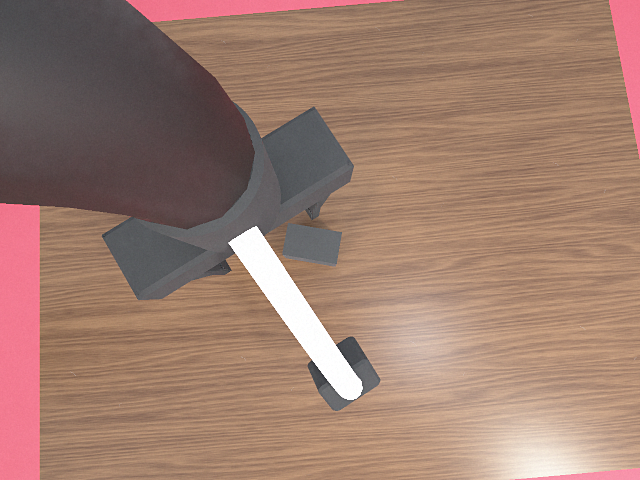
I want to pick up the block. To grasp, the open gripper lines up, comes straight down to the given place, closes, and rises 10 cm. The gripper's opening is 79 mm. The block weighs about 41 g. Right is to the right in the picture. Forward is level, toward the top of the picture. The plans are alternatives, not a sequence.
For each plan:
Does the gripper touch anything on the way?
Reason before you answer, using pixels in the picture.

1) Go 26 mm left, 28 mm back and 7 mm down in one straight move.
Path of the gripper's tip: (267, 237) to (237, 270)
Height above the table: 28 mm to 21 mm
After 9 mm, a finger hits the block at (304, 225).
Answer: Yes.

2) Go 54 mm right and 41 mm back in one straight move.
Path of the gripper's tip: (267, 237) to (330, 286)
Height above the table: 28 mm to 28 mm
After 16 mm, a finger hits the block at (327, 229).
Answer: Yes.

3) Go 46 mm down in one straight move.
Path of the gripper's tip: (267, 237) to (273, 243)
Height above the table: 28 mm to -19 mm
After 28 mm, a finger hits the table at (238, 271).
Answer: Yes.
